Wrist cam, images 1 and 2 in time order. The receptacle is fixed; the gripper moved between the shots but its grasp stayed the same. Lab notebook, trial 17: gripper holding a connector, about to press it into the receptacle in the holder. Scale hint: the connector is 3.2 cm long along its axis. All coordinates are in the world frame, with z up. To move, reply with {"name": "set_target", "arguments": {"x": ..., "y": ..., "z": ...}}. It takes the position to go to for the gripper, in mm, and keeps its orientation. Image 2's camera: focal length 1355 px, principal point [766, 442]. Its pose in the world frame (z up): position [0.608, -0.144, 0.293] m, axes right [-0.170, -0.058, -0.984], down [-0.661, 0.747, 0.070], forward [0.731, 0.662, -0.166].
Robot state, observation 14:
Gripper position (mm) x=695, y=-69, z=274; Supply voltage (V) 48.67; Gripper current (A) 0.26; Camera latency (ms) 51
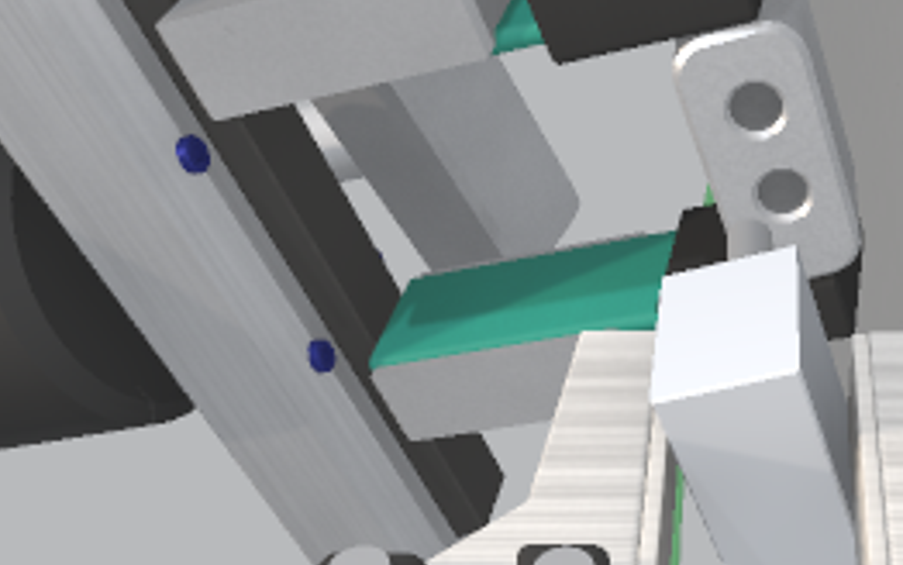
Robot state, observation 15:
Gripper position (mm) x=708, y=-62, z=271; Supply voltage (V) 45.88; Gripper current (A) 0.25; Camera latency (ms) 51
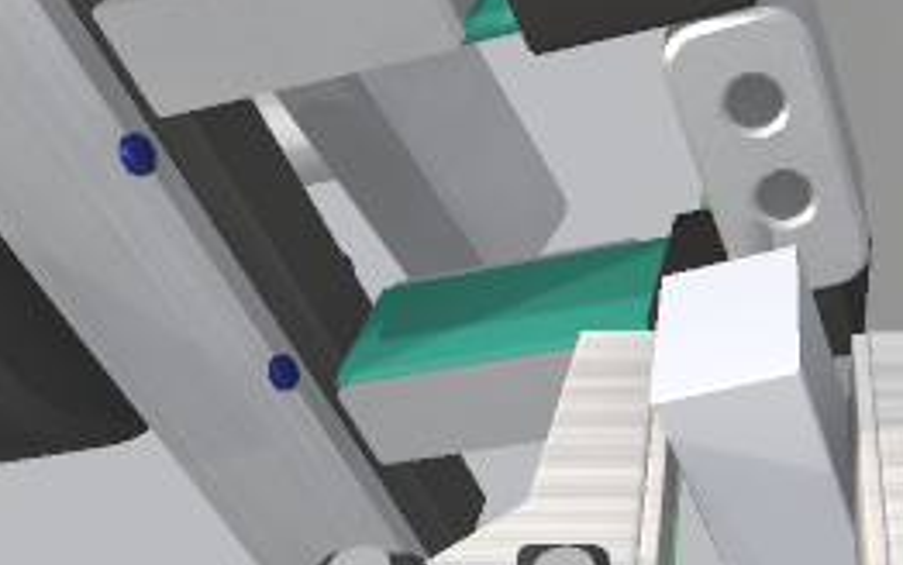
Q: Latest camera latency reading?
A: 51 ms
